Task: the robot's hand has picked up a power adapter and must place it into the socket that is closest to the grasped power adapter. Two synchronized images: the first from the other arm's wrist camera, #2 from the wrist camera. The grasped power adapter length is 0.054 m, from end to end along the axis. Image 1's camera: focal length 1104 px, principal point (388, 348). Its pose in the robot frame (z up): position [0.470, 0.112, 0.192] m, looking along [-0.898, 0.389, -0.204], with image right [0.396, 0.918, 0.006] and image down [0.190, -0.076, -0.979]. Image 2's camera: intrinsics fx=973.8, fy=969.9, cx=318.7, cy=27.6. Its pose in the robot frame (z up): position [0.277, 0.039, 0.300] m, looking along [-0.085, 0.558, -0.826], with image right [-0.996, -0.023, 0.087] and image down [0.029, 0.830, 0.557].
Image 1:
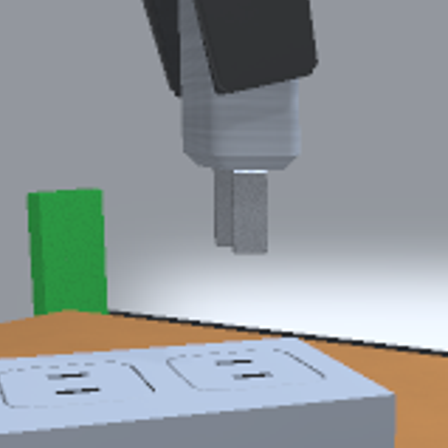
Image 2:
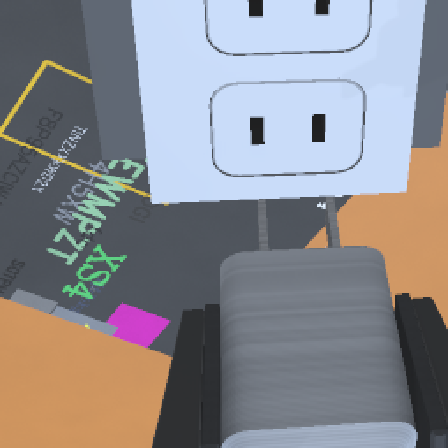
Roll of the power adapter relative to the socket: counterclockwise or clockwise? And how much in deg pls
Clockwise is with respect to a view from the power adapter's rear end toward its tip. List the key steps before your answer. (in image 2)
Across its tip, its midline runs from (257, 209) to (333, 206)
Matched to the socket, that would run from (257, 209) to (333, 206)
So it's rolled about 0°
So: 0°
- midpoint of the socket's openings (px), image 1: (243, 368)
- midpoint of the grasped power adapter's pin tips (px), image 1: (240, 249)
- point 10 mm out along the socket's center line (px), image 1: (242, 317)
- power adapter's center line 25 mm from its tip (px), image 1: (238, 114)
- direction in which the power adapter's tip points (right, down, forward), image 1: [-0.01, 0.98, 0.20]
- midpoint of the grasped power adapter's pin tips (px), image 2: (295, 208)
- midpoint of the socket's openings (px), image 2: (288, 129)
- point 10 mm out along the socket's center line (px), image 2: (291, 161)
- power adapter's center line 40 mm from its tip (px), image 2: (313, 392)
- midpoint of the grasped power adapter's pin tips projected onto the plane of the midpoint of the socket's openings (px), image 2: (288, 129)
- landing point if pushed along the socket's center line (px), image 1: (243, 368)
